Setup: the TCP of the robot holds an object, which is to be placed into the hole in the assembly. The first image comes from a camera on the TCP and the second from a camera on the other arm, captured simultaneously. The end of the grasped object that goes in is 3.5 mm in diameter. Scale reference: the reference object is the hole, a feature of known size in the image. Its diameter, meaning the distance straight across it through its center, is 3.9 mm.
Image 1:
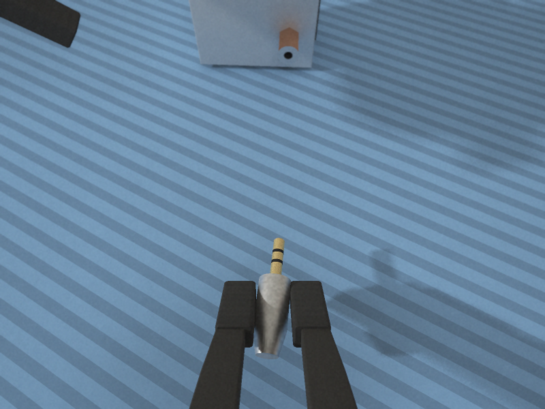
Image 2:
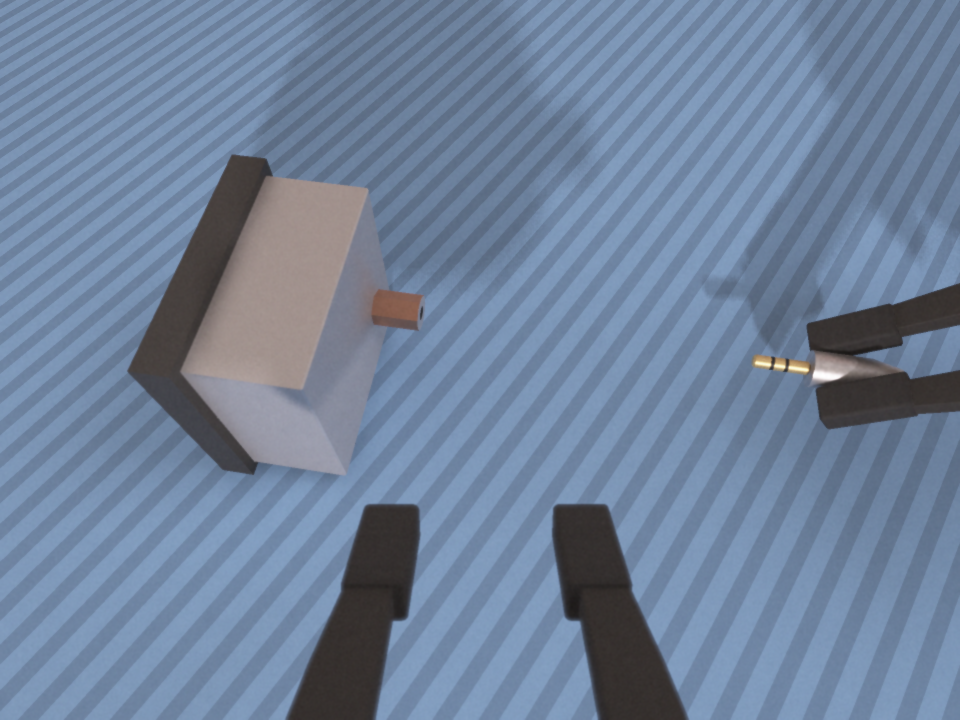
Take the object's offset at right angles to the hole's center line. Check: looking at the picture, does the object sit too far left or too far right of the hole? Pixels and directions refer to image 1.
Too far left

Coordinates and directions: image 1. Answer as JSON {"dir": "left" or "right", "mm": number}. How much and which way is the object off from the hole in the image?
{"dir": "left", "mm": 0.7}

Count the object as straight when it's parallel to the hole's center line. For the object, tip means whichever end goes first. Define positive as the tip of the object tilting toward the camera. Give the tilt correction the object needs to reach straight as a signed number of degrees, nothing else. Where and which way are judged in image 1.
5

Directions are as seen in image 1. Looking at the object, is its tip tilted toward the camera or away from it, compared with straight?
away
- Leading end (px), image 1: [279, 239]
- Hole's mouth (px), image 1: [288, 55]
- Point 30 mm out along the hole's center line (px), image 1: [286, 105]
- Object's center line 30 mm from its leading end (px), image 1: [269, 335]
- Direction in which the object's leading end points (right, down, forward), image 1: [0.11, -0.80, 0.58]
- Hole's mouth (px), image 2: [421, 313]
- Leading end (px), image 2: [752, 360]
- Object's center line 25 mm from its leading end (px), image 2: [855, 375]
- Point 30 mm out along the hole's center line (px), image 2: [530, 327]
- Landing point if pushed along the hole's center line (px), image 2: [420, 315]
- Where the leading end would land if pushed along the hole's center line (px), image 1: [286, 55]
